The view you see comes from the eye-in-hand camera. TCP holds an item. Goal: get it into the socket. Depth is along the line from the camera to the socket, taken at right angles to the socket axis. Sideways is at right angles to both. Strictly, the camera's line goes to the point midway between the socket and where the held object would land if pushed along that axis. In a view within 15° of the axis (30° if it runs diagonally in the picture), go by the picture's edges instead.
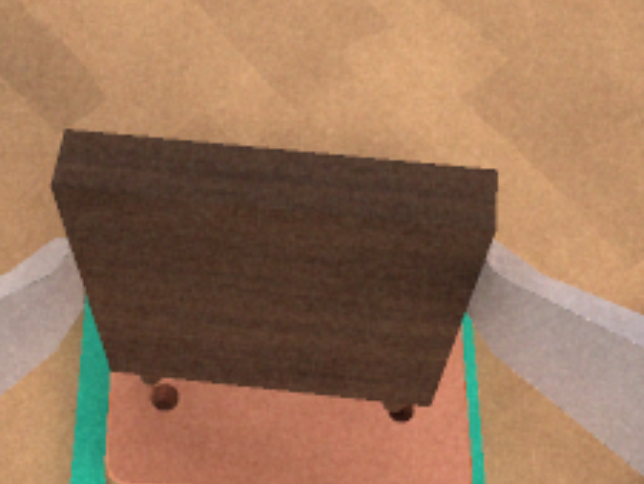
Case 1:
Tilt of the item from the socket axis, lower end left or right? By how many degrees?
8° right
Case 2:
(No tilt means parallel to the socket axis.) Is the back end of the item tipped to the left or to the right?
left
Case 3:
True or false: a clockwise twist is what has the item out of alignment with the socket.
True
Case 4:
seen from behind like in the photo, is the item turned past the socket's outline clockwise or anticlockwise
clockwise
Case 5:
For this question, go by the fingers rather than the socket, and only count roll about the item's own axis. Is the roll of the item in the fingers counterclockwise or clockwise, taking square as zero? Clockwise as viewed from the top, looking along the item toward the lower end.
clockwise
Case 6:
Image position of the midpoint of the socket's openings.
[283, 403]
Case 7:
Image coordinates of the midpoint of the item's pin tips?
[271, 388]
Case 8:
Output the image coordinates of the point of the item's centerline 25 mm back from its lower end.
[272, 335]
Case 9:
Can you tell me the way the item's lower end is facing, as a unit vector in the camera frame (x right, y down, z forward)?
[0.02, 0.46, 0.89]
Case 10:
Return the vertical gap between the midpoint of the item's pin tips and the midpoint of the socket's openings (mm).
4.9
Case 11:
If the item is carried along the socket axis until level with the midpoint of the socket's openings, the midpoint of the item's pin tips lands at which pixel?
[268, 396]
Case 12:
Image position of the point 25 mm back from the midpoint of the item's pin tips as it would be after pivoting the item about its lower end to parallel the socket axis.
[290, 342]
